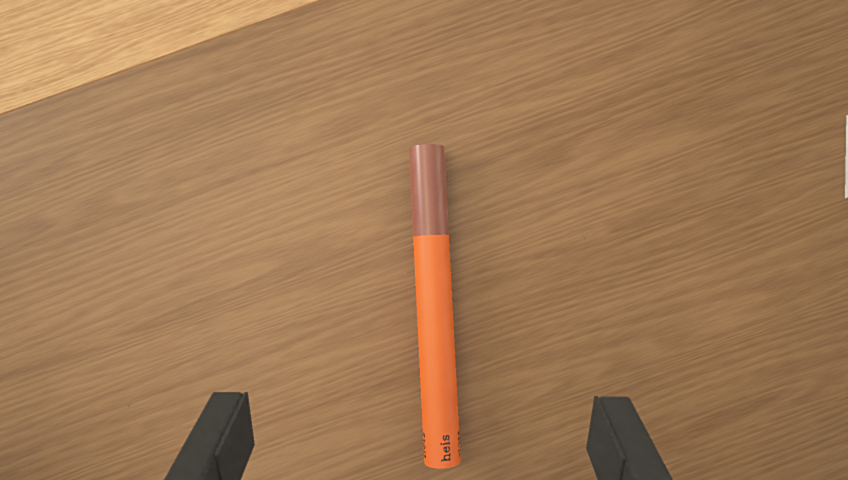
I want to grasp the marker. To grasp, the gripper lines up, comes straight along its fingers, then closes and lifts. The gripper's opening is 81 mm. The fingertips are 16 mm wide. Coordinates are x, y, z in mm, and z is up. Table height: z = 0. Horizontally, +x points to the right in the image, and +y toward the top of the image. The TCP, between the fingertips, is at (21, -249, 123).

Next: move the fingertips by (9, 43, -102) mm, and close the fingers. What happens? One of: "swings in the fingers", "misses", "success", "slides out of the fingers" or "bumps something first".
misses
